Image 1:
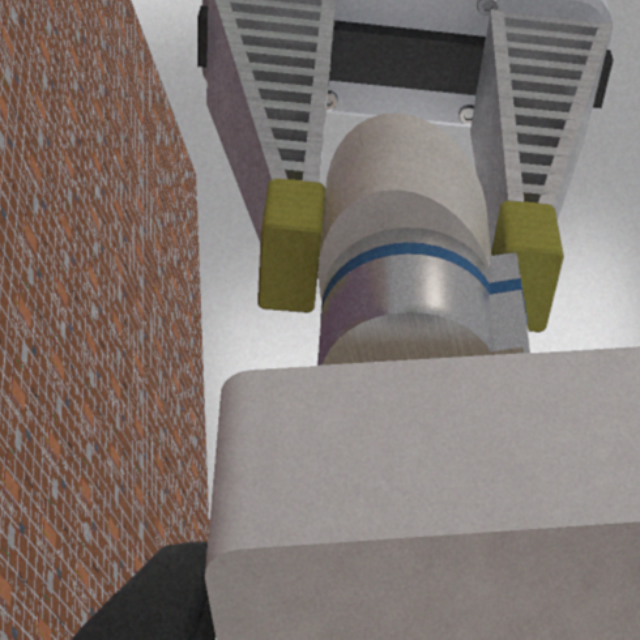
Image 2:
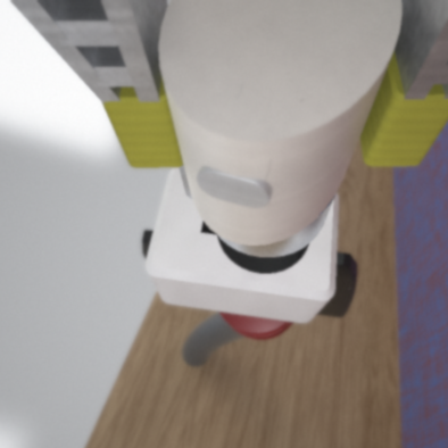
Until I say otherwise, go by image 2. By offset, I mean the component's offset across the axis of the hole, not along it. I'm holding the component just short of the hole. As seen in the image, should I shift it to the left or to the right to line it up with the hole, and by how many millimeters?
To the right, 1 mm
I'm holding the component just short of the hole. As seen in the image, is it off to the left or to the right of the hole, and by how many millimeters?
To the left, 1 mm
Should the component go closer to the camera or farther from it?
Farther
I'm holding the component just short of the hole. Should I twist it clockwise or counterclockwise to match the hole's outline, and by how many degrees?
Counterclockwise, 10 degrees.
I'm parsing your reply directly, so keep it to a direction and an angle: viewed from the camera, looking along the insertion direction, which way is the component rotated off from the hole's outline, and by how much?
clockwise 10°
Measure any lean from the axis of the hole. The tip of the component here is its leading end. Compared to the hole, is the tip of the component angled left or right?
Right.
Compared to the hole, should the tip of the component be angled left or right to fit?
Left.
